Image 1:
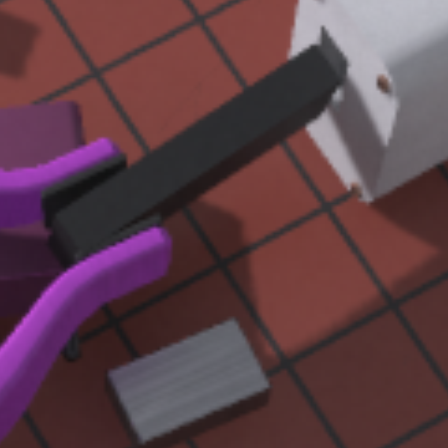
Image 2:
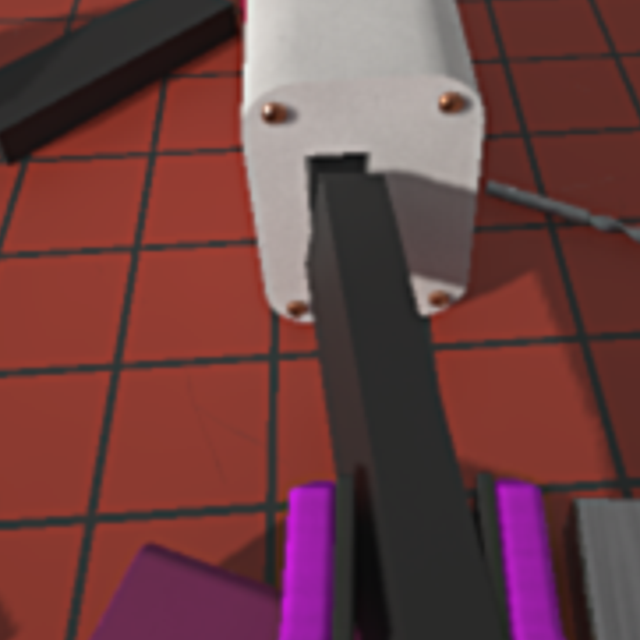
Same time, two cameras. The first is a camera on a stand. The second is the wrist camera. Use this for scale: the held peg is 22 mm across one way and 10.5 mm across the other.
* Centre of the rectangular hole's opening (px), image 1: [330, 69]
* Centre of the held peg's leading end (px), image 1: [318, 80]
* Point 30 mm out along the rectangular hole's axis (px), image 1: [219, 130]
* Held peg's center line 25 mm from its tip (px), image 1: [231, 137]
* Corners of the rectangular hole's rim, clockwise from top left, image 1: [322, 24], [349, 62], [337, 113], [312, 77]
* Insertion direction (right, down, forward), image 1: [0.86, -0.50, 0.14]
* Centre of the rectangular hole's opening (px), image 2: [340, 201]
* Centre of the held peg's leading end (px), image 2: [343, 221]
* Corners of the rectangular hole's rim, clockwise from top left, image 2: [303, 155], [371, 151], [373, 243], [311, 247]
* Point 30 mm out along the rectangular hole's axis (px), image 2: [350, 347]
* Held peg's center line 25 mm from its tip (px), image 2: [366, 341]
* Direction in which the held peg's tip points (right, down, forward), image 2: [-0.17, -0.68, 0.71]
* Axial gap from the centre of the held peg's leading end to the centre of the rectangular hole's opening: 3.3 mm
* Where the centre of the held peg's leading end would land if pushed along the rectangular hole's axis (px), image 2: [342, 207]
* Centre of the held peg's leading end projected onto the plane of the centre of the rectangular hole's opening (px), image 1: [330, 73]
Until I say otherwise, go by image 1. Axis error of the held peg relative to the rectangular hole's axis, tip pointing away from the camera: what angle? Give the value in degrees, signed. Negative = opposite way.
+2
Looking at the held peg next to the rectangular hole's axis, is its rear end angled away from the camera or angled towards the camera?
Towards
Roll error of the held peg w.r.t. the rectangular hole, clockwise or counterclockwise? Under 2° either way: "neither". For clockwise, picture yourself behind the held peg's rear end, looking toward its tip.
Clockwise
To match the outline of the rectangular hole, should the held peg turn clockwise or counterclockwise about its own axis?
Counterclockwise
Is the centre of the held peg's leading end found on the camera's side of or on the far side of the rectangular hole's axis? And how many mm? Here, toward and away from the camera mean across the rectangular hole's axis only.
1.2 mm to the far side
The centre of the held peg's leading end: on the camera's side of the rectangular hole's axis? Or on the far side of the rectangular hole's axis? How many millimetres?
1.2 mm to the far side
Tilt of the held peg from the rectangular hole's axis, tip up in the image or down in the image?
Up
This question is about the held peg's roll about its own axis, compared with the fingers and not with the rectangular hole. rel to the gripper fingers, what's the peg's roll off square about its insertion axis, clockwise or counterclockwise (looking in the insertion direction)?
clockwise
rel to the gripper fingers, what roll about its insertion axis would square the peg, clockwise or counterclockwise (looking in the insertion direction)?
counterclockwise
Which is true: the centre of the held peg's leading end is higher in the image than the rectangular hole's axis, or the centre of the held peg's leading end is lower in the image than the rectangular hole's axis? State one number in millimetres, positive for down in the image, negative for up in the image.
+0.8
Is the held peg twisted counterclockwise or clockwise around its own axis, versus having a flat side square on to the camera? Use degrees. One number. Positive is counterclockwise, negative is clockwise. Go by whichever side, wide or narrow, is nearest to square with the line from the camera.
+11
